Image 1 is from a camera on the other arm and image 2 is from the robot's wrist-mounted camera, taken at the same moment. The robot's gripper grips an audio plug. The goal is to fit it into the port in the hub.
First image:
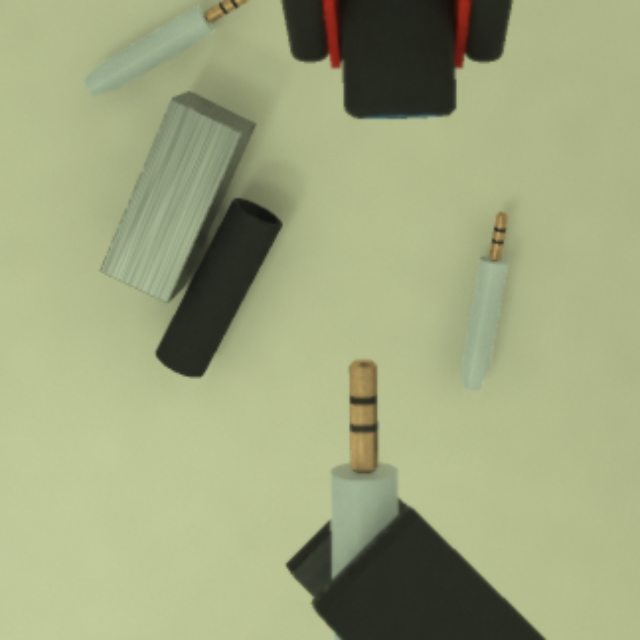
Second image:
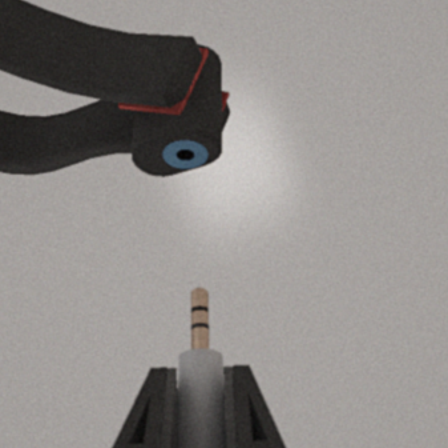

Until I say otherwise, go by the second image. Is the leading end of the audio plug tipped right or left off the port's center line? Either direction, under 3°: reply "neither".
neither
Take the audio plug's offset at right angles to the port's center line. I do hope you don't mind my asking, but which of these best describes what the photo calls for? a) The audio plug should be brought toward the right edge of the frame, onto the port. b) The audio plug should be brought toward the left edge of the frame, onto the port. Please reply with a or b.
b
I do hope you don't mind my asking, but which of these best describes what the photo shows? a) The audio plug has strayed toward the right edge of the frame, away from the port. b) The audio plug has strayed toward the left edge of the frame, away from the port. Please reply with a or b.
a
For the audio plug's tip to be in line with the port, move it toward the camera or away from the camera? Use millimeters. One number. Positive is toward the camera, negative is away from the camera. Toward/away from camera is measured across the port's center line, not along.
5.1
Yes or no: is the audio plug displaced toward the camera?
No
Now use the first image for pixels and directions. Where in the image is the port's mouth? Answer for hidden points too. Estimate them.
(402, 116)
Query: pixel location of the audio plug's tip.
(363, 361)
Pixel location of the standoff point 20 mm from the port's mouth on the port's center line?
(408, 283)
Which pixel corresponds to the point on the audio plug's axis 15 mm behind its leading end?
(364, 478)
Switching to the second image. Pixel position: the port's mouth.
(185, 154)
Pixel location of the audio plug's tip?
(199, 290)
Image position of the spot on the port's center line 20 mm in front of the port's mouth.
(183, 234)
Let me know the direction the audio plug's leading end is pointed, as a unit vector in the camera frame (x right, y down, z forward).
[-0.02, -0.86, 0.51]
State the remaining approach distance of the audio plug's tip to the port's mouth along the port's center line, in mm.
29.6 mm
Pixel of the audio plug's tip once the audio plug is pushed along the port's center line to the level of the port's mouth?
(200, 169)
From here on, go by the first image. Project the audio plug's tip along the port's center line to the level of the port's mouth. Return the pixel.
(353, 118)
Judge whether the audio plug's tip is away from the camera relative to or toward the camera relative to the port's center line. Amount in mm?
1.2 mm away
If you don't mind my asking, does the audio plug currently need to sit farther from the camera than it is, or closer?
closer
